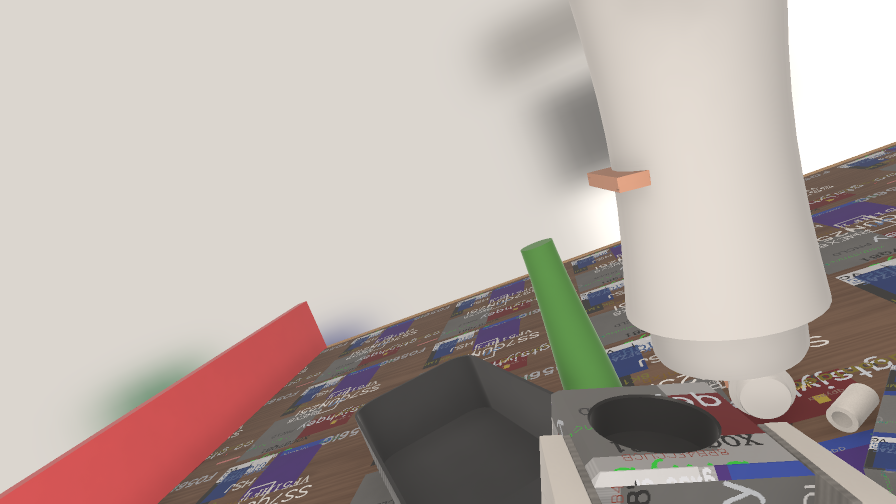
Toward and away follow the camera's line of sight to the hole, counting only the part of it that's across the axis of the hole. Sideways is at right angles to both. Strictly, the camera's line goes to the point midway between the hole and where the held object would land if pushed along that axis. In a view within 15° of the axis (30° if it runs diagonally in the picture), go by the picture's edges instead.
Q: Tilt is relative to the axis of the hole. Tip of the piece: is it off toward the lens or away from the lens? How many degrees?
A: Away from the lens, 7°
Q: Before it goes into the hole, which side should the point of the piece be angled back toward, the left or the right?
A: It should be angled back toward the left.
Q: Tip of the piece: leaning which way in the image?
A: Right
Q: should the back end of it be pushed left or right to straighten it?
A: right
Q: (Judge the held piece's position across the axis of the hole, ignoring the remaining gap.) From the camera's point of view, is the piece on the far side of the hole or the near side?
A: The near side
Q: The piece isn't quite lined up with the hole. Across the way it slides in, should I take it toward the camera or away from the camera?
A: away
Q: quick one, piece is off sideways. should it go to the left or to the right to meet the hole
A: to the left
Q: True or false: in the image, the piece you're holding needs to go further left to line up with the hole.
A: True
